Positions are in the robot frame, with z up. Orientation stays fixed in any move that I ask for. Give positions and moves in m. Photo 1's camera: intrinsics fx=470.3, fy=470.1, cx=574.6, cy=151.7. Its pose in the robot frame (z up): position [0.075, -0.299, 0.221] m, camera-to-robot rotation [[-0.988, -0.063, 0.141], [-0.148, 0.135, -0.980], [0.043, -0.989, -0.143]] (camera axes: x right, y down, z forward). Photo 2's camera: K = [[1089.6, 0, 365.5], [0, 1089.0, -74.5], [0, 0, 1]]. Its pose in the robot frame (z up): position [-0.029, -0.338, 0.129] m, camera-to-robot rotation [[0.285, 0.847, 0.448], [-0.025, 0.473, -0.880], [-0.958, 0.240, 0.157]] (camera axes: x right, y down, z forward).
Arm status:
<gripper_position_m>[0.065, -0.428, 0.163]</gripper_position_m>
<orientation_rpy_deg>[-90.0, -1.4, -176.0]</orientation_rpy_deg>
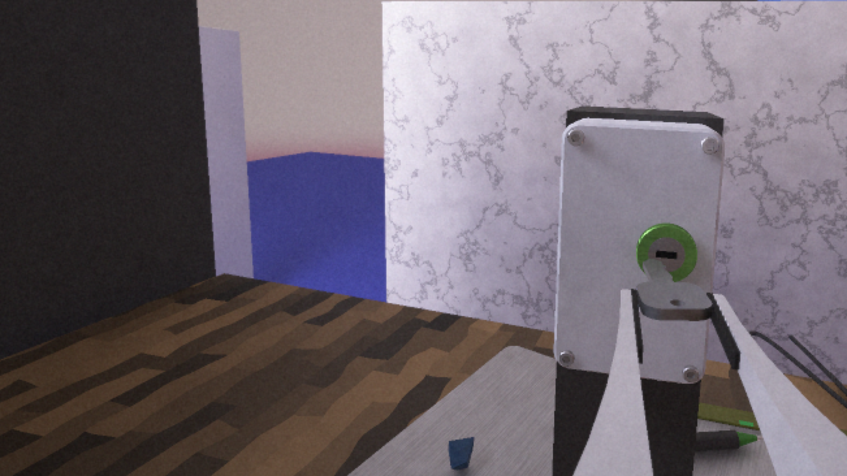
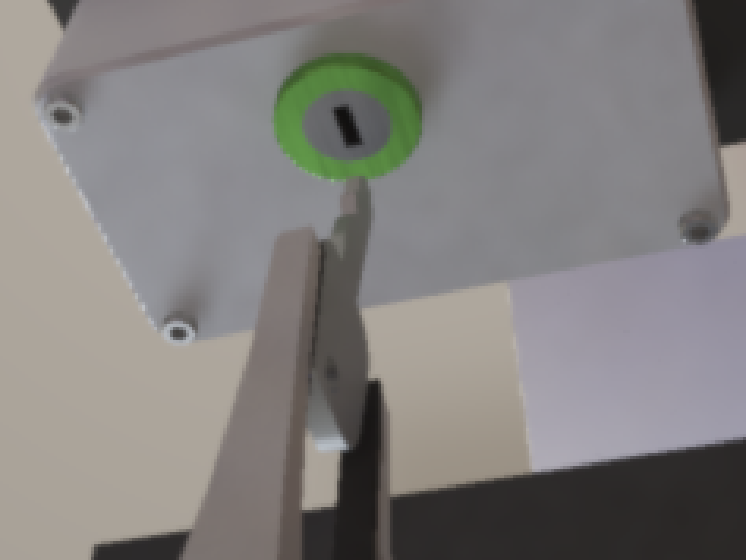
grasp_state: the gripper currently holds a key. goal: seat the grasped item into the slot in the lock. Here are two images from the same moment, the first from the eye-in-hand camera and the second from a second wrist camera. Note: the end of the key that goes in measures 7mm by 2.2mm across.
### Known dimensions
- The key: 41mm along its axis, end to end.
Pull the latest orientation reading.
[-90.0, -1.4, -176.0]
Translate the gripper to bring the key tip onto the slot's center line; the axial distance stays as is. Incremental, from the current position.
[-0.005, 0.000, 0.001]
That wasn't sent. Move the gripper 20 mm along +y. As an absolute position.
[0.065, -0.408, 0.163]
